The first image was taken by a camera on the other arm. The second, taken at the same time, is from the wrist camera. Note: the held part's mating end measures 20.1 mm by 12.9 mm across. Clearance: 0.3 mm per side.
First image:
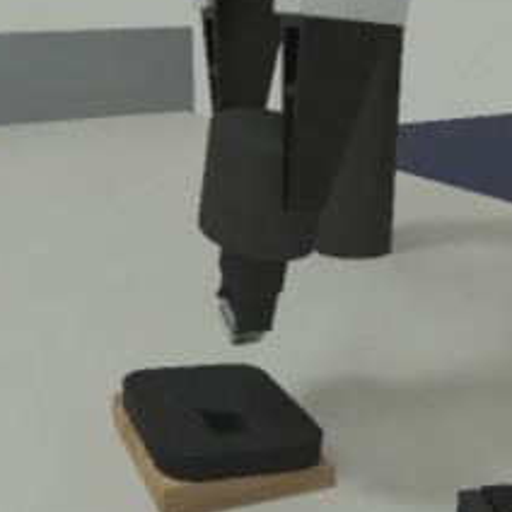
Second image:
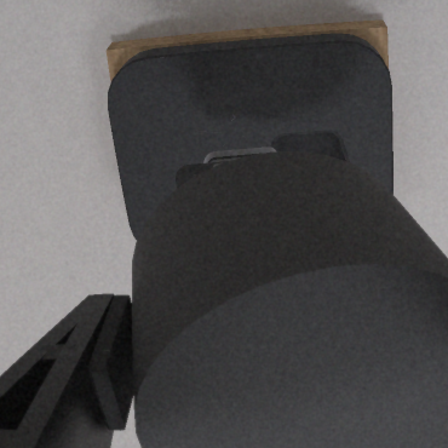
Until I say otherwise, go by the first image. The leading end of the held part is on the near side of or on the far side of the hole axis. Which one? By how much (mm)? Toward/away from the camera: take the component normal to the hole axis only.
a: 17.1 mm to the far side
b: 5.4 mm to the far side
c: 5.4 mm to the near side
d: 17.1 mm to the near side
a
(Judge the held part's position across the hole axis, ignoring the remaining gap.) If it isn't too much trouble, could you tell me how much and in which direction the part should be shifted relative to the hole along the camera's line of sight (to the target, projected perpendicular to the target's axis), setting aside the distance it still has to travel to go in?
17.1 mm toward the camera
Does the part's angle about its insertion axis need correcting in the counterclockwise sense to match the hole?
Yes.
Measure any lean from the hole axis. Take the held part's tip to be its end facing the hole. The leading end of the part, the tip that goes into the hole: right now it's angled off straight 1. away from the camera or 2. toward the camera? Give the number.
1
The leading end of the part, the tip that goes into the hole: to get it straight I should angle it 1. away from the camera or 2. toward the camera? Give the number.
2
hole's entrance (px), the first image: [226, 420]
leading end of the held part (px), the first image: [241, 332]
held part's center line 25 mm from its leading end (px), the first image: [251, 266]
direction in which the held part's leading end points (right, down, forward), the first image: [-0.14, 0.85, 0.50]
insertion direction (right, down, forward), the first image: [-0.08, 0.94, 0.34]
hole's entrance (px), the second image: [308, 160]
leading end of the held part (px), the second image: [240, 174]
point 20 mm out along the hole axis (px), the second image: [312, 194]
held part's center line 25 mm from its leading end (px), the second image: [261, 228]
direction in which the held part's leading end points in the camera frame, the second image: [-0.24, -0.36, 0.90]
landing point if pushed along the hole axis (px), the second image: [245, 133]
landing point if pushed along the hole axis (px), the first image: [235, 399]
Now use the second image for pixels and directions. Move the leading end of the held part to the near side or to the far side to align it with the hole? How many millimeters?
7.7 mm to the far side
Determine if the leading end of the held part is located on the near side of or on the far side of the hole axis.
near side
